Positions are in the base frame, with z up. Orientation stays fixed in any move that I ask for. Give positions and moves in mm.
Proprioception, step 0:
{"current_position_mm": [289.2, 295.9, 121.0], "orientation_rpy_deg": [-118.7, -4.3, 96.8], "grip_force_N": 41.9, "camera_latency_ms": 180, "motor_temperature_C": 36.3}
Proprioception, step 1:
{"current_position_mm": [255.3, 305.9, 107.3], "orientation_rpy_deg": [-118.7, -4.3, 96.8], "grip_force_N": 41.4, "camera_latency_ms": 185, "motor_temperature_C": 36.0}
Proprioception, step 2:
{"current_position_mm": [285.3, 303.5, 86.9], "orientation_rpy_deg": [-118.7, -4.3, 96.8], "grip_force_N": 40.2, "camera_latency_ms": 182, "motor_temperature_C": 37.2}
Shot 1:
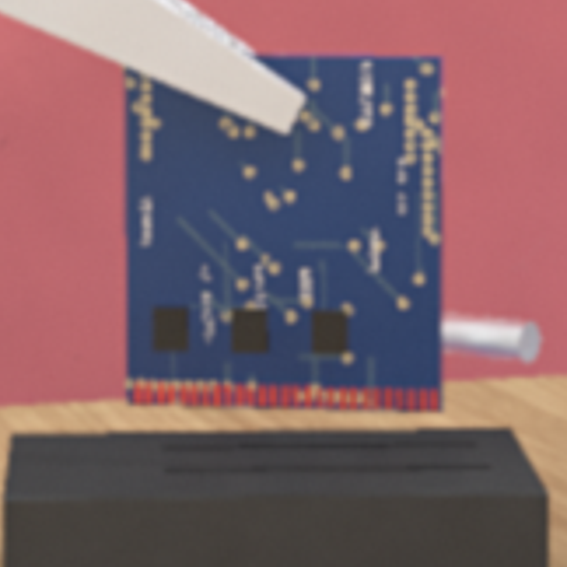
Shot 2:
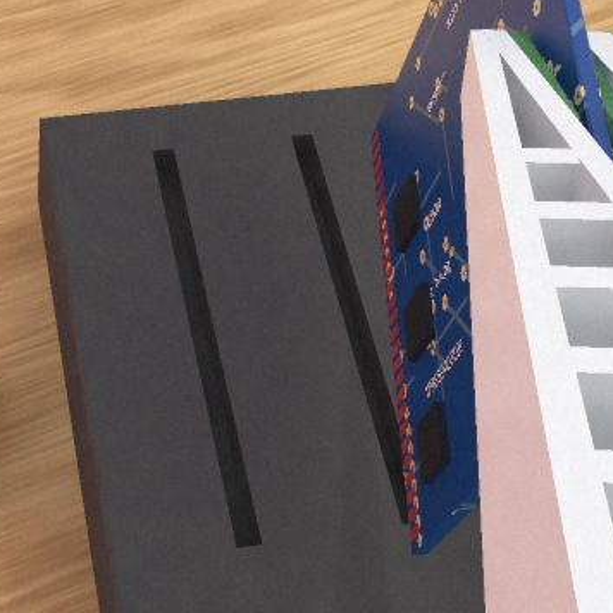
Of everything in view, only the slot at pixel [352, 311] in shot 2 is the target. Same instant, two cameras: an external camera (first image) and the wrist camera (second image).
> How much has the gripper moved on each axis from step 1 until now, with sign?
[30.0, -2.4, -20.4]
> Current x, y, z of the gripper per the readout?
[285.3, 303.5, 86.9]
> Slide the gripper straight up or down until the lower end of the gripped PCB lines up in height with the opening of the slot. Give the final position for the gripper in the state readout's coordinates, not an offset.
[285.3, 303.5, 76.0]
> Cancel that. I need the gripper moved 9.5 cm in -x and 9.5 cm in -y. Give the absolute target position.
[190.3, 208.5, 86.9]
